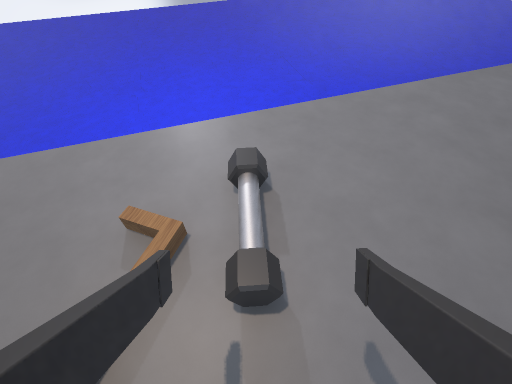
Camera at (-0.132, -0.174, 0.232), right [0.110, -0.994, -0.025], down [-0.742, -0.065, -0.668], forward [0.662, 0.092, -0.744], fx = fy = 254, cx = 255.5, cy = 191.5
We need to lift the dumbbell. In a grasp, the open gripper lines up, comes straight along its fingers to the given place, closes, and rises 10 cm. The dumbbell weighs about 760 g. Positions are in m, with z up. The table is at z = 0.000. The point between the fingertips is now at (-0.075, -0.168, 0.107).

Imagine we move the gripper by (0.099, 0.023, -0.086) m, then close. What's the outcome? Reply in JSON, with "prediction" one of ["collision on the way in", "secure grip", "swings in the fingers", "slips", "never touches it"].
{"prediction": "secure grip"}

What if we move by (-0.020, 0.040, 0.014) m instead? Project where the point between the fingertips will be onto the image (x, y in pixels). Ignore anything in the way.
(167, 290)

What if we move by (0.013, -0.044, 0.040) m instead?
(370, 209)

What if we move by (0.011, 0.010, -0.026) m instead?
(248, 271)

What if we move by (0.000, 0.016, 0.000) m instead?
(232, 267)
